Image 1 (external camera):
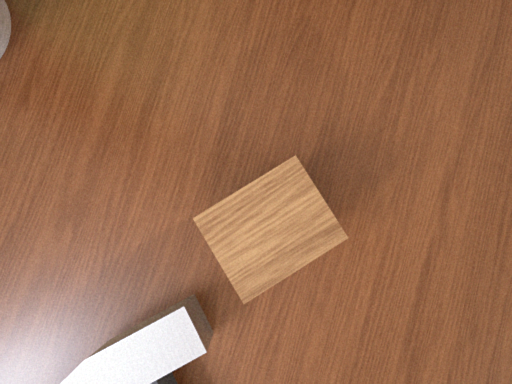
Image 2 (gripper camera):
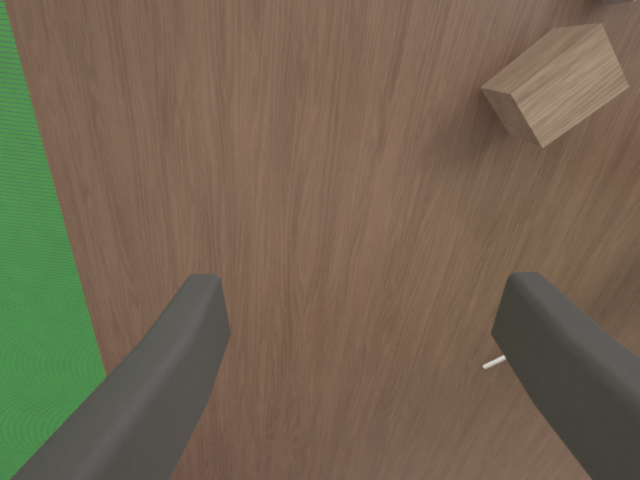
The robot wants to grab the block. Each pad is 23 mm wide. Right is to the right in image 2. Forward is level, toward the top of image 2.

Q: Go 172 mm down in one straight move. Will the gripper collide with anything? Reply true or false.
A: false
